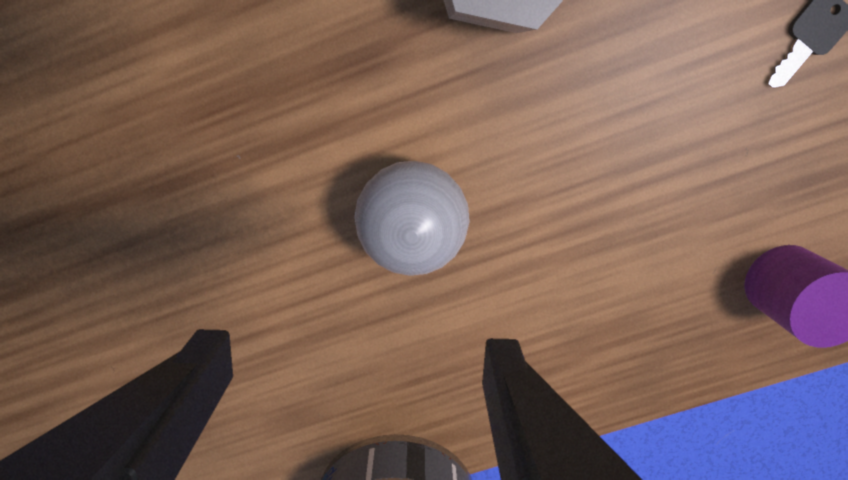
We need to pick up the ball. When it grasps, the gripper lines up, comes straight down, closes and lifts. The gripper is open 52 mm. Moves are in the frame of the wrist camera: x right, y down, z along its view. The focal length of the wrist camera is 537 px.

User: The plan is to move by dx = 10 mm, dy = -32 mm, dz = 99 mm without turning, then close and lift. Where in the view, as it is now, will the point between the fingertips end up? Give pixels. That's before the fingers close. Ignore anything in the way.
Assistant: (414, 221)

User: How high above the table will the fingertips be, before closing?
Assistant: 27 mm

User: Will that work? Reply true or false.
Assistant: true

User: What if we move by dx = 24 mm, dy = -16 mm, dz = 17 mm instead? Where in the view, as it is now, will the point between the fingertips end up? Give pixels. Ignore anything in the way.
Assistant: (469, 273)

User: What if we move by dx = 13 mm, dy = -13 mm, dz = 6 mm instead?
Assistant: (419, 292)

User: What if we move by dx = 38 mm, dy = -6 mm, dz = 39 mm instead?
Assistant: (511, 305)

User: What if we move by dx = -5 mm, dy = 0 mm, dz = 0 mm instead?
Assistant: (335, 358)

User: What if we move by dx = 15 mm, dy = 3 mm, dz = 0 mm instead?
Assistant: (430, 370)

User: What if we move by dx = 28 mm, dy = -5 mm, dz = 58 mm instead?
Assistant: (471, 303)

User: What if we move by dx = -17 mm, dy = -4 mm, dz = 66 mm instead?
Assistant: (332, 300)
